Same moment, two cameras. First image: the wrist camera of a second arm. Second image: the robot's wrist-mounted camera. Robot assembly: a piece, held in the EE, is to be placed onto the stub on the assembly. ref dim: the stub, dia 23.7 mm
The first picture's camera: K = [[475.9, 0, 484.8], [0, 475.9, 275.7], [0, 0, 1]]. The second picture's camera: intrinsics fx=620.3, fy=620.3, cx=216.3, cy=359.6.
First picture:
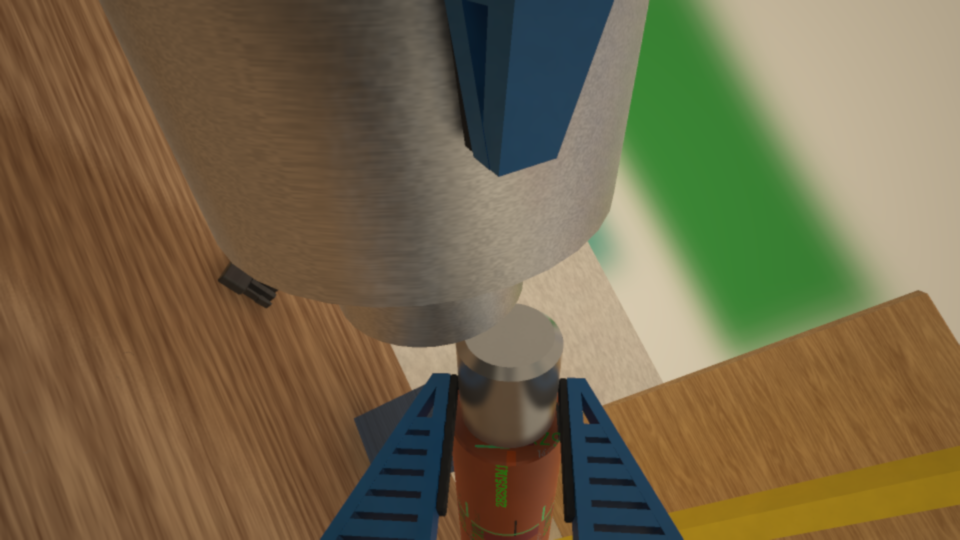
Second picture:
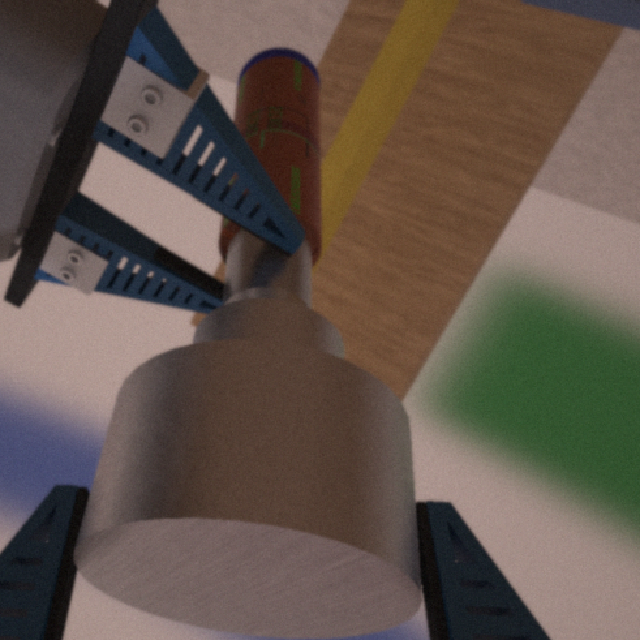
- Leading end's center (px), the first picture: (431, 278)
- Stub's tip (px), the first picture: (509, 332)
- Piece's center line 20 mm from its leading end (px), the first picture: (419, 179)
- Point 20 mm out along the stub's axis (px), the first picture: (511, 258)
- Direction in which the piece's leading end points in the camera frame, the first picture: [0.02, 0.75, 0.66]
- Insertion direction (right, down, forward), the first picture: [0.01, 0.79, 0.62]
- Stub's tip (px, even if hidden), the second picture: (265, 323)
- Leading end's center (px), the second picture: (267, 349)
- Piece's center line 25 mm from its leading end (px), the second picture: (257, 448)
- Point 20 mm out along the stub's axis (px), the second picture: (262, 387)
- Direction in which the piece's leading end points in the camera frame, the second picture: [0.13, -0.79, 0.60]
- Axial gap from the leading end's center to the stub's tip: 20 mm
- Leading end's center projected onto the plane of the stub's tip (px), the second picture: (271, 281)
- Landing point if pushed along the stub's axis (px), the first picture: (439, 354)
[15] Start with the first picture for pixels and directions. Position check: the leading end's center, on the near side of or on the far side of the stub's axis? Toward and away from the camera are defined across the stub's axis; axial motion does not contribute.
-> Near side
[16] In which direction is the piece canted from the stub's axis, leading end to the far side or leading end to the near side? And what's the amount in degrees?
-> Far side, 3 degrees
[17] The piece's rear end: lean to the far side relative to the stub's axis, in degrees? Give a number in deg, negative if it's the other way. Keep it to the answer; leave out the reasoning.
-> -3
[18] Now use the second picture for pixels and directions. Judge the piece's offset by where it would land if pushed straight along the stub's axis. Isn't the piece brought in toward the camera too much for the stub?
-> Yes
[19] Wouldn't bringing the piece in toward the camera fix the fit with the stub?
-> No
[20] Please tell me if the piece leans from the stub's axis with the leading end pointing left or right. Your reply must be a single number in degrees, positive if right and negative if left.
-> 2
